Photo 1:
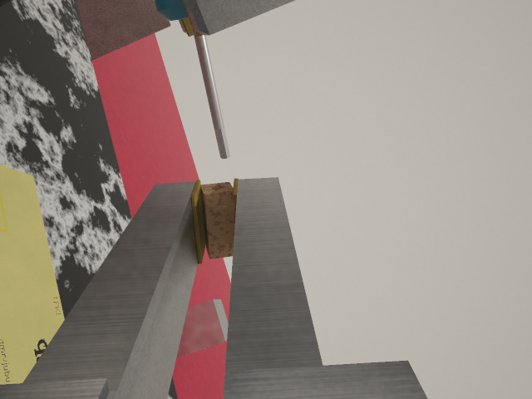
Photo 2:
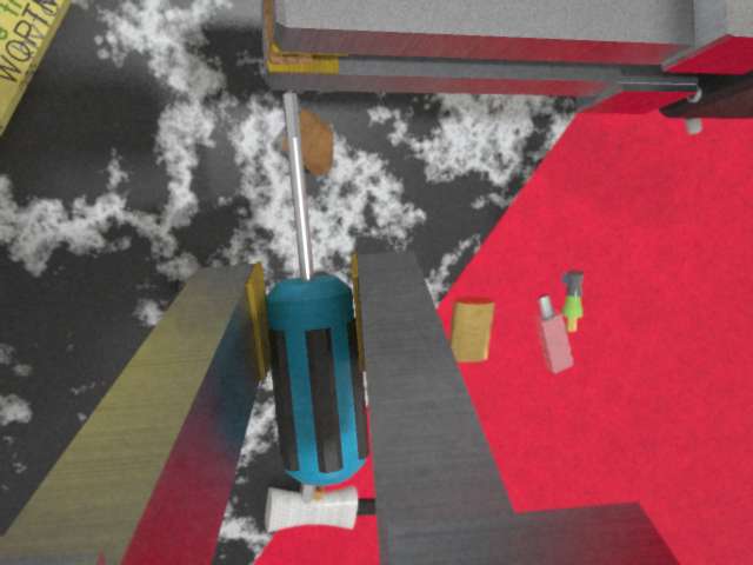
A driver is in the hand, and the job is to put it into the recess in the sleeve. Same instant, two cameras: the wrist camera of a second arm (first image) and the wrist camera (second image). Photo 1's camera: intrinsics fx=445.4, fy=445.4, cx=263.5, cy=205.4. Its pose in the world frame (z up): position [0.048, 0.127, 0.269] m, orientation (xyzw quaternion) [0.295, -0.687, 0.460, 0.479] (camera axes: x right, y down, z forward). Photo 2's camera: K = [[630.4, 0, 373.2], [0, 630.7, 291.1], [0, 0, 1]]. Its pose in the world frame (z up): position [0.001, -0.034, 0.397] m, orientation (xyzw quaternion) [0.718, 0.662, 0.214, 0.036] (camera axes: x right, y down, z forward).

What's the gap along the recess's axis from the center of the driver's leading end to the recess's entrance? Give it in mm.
9.8 mm
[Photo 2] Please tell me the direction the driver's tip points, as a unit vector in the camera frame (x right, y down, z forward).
[-0.08, -0.98, -0.16]
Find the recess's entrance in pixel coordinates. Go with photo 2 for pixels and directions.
[290, 56]
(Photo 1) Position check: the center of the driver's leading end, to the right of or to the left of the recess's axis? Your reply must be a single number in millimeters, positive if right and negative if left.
3.5
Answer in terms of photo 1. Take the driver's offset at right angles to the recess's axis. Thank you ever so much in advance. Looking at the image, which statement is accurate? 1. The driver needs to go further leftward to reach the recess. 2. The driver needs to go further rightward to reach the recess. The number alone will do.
1
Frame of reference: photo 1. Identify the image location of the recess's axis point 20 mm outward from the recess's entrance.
[212, 128]
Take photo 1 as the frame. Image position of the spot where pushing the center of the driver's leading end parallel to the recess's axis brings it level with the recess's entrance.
[227, 185]
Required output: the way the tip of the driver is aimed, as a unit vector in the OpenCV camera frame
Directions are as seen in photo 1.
[0.17, 0.90, 0.40]
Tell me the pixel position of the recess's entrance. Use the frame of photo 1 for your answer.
[217, 187]
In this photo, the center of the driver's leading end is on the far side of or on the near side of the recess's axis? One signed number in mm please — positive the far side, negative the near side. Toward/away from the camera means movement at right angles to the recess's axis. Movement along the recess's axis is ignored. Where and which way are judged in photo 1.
1.2
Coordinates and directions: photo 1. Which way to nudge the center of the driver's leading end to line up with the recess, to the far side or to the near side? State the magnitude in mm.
1.2 mm to the near side
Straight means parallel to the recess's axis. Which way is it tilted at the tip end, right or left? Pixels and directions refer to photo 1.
right
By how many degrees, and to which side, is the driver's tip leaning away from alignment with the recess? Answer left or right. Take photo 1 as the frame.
8 degrees, right
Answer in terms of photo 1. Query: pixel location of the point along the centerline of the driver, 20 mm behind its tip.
[212, 96]
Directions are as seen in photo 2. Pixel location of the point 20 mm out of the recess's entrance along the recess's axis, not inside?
[297, 141]
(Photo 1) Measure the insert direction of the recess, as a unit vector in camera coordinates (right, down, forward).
[0.03, 0.93, 0.37]
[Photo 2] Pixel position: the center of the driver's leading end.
[289, 93]
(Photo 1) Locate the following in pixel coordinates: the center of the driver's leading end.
[225, 157]
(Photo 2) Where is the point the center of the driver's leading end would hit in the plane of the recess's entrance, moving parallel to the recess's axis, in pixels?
[285, 50]
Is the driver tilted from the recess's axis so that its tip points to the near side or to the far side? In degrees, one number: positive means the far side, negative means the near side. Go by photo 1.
1
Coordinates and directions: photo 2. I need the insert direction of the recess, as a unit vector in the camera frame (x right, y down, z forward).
[-0.08, -1.00, -0.02]
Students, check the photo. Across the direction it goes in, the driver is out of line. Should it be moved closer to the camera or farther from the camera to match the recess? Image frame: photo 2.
Farther
